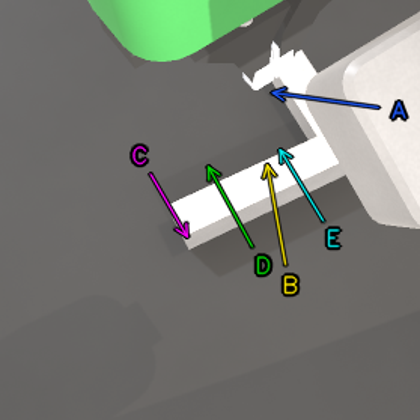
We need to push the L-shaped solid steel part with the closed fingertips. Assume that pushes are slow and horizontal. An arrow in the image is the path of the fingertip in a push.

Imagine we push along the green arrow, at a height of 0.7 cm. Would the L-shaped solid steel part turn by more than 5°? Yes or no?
Yes
